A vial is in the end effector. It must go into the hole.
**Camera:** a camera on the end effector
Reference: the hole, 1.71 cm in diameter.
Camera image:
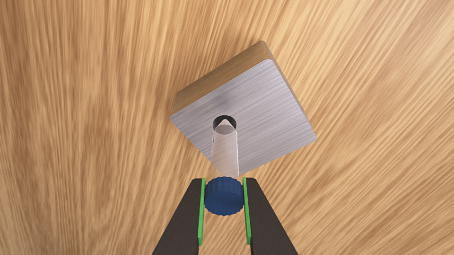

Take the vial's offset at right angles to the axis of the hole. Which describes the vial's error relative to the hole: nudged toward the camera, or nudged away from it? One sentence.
It's nudged toward the camera.
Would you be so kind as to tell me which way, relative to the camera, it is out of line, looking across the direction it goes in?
Toward the camera
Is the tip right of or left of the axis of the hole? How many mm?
right, 0.5 mm
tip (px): [225, 121]
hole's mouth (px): [224, 125]
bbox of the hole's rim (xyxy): [212, 115, 236, 134]
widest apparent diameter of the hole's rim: 24 px
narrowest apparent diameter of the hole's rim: 19 px
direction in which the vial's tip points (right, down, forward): [0.00, -0.60, 0.80]
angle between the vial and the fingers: 1.1°
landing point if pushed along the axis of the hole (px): [225, 113]
